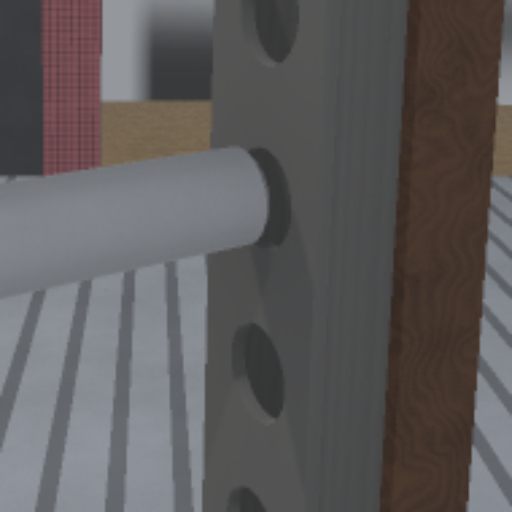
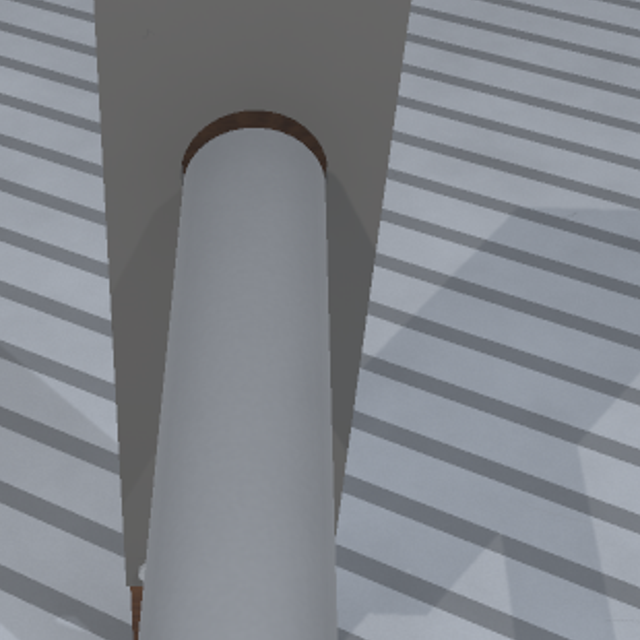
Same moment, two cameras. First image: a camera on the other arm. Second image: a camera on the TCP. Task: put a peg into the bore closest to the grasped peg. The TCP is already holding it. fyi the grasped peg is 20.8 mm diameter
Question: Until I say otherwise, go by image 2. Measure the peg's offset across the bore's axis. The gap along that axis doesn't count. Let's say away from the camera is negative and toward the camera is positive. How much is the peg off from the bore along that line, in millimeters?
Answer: +2 mm

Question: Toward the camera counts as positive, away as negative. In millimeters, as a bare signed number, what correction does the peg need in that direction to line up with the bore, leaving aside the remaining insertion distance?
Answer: -2

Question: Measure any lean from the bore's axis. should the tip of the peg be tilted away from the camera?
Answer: yes

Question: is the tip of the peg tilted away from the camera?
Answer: no
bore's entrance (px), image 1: (262, 198)
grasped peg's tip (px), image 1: (248, 193)
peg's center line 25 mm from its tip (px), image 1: (140, 213)
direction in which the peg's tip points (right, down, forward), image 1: [0.84, -0.10, 0.53]
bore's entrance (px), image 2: (254, 176)
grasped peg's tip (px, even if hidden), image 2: (254, 181)
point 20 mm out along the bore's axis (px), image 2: (252, 257)
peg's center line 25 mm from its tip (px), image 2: (250, 292)
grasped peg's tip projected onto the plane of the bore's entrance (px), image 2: (254, 167)
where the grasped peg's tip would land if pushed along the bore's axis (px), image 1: (262, 191)

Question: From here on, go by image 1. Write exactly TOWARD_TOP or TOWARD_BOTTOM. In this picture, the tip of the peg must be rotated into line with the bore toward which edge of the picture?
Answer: TOWARD_BOTTOM
